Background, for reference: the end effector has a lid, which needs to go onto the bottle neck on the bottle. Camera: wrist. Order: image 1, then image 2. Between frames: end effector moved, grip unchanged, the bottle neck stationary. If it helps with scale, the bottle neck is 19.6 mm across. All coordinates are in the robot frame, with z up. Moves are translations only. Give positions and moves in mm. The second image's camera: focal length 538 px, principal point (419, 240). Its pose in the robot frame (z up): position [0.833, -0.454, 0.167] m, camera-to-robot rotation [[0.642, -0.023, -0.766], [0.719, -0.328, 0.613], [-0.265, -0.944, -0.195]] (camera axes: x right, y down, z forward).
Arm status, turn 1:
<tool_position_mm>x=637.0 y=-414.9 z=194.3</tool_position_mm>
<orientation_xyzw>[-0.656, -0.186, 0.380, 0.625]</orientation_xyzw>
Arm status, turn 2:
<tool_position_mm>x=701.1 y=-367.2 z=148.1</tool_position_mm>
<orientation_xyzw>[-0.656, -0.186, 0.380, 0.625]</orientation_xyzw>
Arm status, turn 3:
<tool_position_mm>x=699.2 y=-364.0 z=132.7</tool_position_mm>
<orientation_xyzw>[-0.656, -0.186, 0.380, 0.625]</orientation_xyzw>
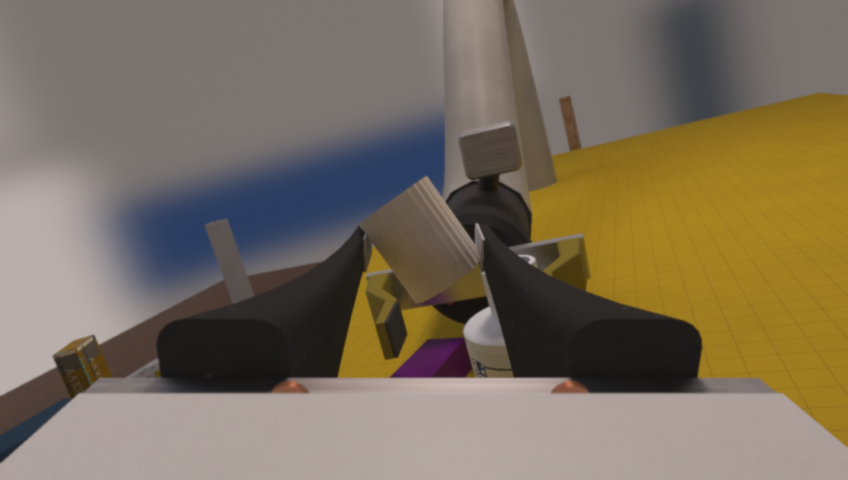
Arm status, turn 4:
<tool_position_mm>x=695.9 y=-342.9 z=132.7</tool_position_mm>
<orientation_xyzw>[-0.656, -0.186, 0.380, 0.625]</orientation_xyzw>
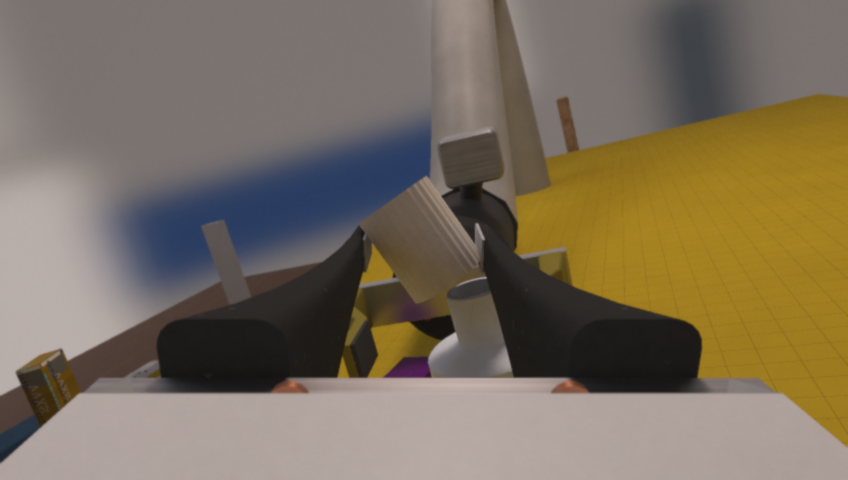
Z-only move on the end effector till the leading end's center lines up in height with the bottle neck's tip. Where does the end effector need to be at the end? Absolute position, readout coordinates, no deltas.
x=695.9 y=-342.9 z=126.8

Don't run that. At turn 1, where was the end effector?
x=637.0 y=-414.9 z=194.3
